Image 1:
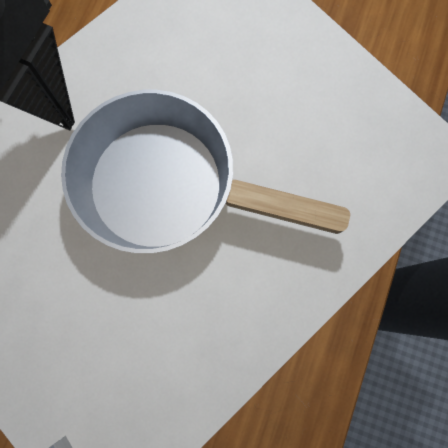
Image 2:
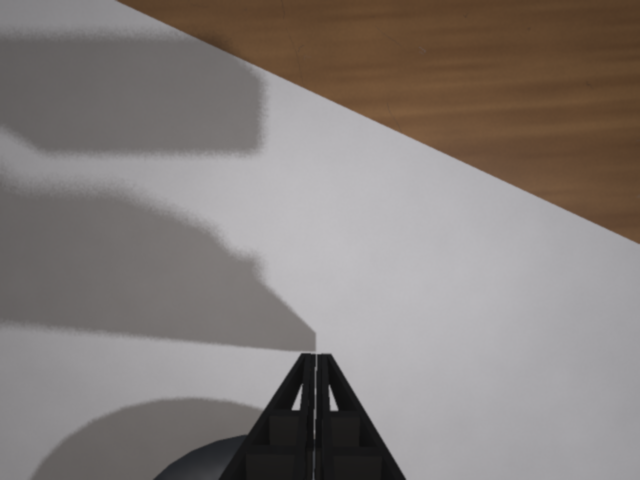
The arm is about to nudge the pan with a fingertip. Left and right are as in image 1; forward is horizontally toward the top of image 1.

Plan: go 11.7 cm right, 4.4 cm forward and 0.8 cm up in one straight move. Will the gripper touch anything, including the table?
Yes.
